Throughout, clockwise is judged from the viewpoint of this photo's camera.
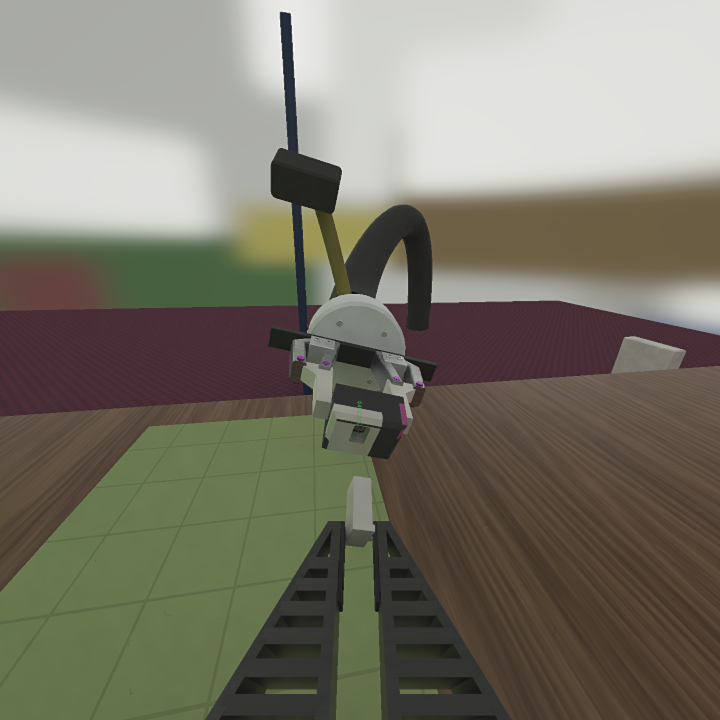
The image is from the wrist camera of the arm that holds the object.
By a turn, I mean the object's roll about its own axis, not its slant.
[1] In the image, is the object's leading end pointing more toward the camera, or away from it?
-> away
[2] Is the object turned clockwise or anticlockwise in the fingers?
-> clockwise
